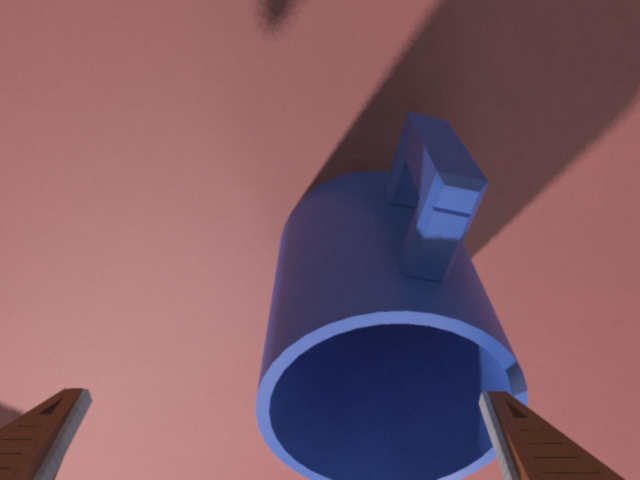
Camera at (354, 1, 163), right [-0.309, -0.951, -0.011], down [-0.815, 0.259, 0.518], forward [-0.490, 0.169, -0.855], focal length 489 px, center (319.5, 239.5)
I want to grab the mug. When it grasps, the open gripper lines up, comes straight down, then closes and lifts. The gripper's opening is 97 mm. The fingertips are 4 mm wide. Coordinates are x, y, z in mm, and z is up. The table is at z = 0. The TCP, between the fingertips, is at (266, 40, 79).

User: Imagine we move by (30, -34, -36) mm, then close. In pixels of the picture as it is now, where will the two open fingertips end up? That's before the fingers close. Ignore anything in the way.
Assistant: (193, 192) and (552, 192)

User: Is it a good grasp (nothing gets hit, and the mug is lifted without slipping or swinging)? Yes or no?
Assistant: Yes
